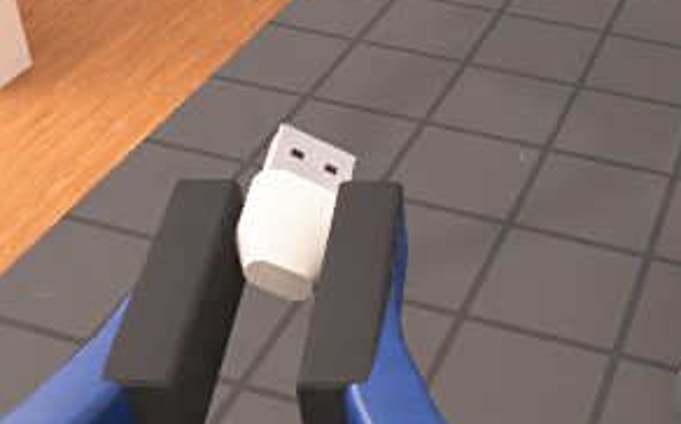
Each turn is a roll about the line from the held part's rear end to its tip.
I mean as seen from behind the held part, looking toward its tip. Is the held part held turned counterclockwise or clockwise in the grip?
clockwise
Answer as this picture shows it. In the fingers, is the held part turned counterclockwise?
no
